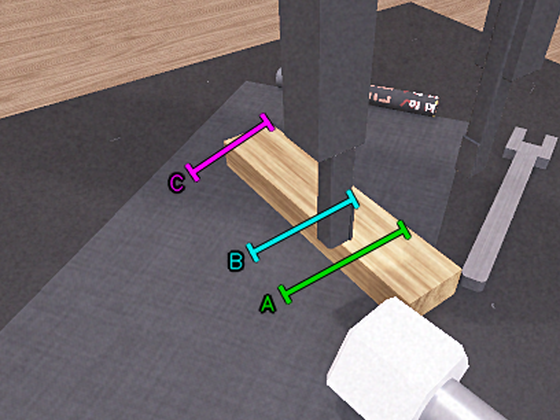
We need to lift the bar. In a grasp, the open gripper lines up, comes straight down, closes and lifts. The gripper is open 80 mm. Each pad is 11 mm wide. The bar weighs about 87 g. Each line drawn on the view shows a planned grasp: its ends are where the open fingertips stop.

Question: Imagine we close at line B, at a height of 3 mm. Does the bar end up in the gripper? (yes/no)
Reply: yes
